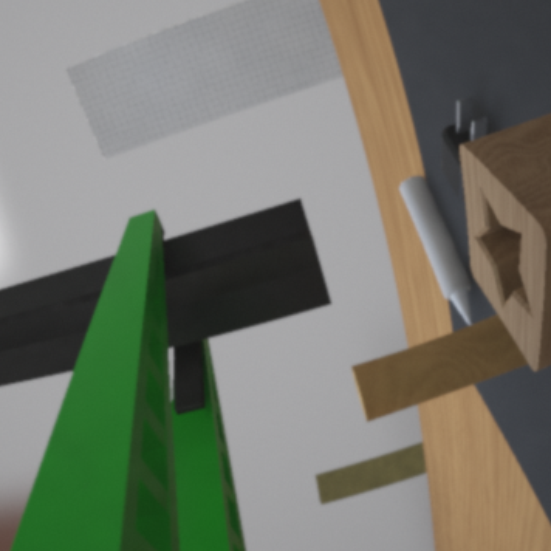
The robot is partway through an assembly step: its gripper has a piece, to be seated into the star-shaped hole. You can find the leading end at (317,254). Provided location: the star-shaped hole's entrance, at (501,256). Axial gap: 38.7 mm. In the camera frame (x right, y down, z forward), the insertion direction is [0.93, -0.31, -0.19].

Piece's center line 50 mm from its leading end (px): (83,320)
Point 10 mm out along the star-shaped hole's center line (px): (460,272)
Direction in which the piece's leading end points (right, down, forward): [0.93, -0.29, -0.22]
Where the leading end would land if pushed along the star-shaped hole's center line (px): (496,192)
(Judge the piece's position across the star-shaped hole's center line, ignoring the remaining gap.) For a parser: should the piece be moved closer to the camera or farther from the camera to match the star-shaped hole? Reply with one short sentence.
It should be moved farther from the camera.
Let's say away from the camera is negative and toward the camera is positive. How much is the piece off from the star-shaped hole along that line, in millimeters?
+9.8 mm
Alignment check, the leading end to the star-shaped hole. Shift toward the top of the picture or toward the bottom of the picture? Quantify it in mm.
Down, 12.8 mm
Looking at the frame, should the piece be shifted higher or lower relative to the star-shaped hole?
Lower
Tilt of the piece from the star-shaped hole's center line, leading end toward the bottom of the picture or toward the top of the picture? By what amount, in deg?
Down, 1 deg
